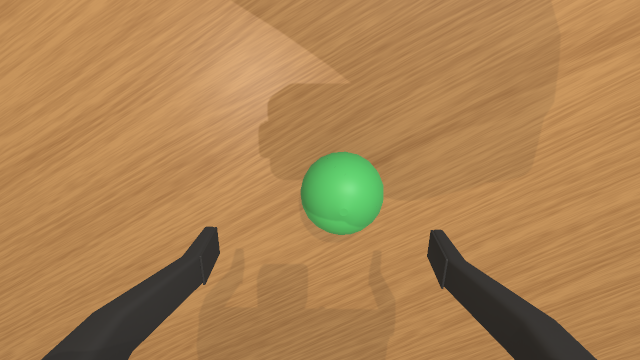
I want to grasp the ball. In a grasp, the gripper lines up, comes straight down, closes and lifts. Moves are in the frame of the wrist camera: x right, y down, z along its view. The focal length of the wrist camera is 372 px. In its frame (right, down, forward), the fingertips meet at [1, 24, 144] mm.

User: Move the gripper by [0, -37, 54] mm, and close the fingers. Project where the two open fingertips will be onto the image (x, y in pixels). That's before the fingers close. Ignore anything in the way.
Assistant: [247, 154] and [399, 156]

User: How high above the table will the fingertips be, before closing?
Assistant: 20 mm

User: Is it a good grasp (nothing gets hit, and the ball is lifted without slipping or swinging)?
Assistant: No
